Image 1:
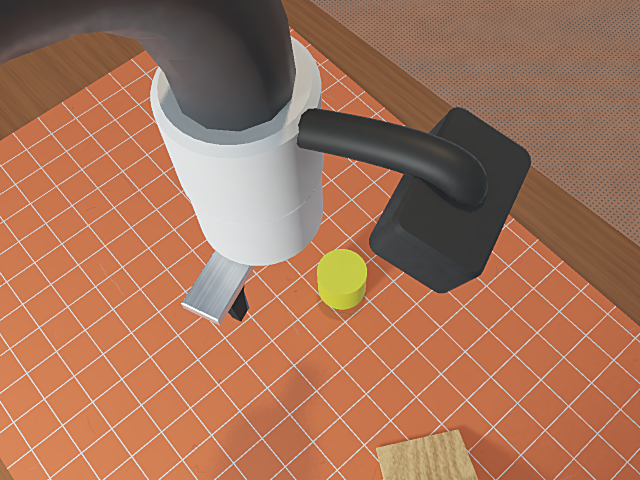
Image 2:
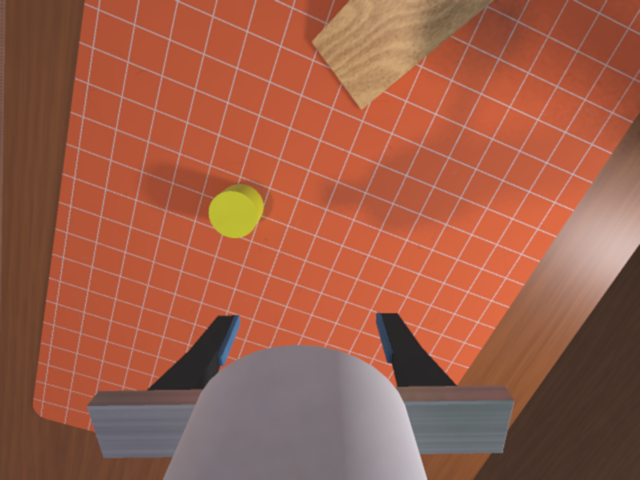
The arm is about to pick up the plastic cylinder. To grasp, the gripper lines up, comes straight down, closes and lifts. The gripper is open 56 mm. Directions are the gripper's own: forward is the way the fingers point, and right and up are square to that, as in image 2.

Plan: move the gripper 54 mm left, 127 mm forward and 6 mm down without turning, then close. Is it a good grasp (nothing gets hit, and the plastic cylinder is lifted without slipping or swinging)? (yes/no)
no

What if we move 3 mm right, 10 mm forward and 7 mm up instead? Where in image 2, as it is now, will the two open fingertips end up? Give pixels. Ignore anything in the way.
(249, 292) and (378, 290)

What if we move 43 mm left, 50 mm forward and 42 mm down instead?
(193, 333) and (287, 332)

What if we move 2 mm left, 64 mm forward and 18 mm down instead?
(263, 286) and (354, 284)

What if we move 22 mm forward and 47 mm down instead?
(258, 373) and (365, 371)

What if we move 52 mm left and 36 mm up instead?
(92, 238) and (241, 236)

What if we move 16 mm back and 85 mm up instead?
(198, 91) and (396, 88)

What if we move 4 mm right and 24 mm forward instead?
(259, 291) and (375, 289)

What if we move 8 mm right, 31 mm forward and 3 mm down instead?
(270, 290) and (381, 288)
